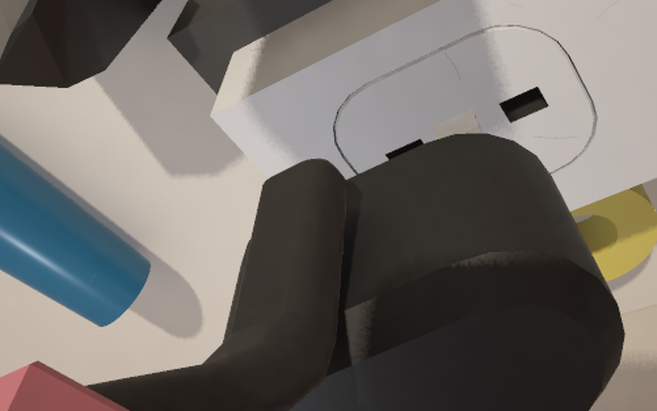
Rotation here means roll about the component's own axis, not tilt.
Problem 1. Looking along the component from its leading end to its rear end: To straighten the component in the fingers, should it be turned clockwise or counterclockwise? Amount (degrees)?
Clockwise, 9°
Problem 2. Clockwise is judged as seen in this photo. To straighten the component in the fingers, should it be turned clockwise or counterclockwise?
Counterclockwise
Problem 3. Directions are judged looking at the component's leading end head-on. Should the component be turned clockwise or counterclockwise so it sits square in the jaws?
Clockwise
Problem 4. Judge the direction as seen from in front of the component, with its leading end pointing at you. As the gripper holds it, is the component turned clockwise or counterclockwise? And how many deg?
Counterclockwise, 9°
